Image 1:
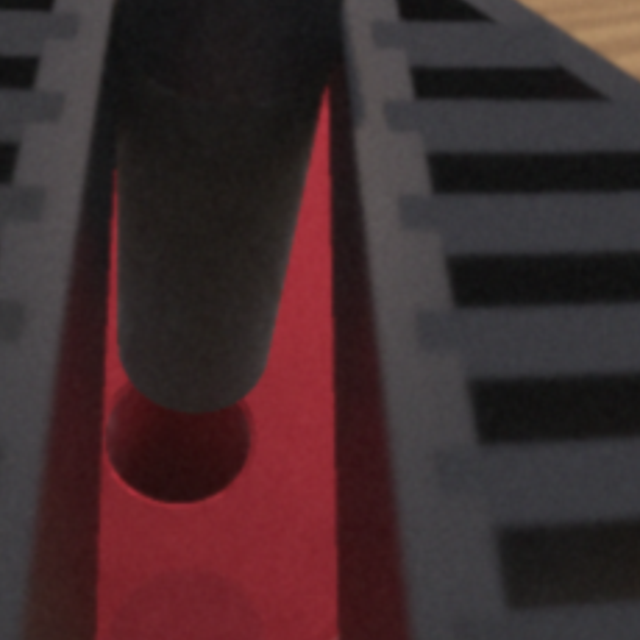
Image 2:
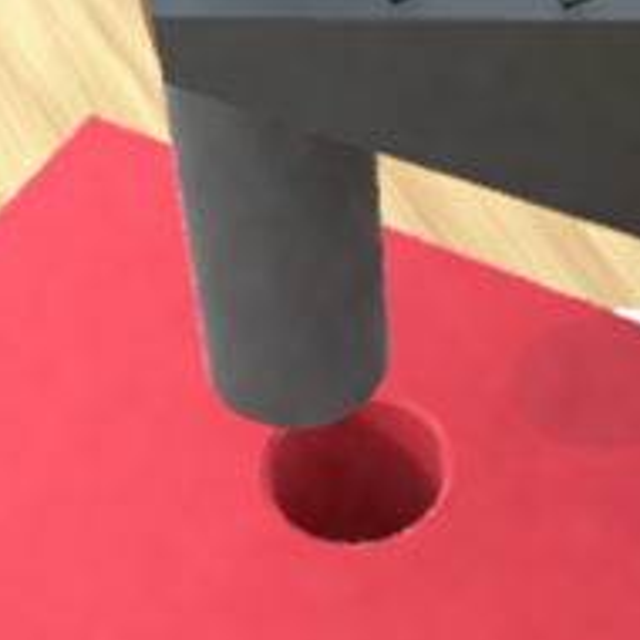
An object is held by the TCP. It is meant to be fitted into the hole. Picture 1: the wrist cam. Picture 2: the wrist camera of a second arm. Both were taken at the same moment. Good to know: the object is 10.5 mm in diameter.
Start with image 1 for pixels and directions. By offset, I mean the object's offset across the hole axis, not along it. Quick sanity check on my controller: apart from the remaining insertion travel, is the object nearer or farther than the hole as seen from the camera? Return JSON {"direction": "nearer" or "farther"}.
{"direction": "farther"}

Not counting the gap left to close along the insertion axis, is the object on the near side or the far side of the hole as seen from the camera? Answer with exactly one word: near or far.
far

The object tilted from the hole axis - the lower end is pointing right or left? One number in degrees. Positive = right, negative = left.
-2

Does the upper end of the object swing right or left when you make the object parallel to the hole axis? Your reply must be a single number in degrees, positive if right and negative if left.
-2

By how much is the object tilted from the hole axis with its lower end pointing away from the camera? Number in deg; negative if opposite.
1

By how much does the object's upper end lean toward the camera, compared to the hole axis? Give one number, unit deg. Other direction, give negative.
1

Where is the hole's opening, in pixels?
x=177, y=435

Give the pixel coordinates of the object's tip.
x=193, y=347

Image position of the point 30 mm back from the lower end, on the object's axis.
x=220, y=84

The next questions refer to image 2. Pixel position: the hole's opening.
x=357, y=465

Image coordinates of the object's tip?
x=298, y=362

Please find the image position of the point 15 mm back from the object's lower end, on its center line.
x=278, y=173

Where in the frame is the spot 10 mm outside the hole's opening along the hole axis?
x=346, y=362

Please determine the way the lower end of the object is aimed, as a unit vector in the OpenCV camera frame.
[-0.01, 0.72, 0.70]

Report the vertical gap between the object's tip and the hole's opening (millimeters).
9.9 mm

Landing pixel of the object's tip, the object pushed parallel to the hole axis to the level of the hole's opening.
x=312, y=464

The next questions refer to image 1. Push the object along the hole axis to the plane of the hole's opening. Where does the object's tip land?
x=191, y=405

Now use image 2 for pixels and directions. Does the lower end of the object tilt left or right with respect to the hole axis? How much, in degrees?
left, 1°
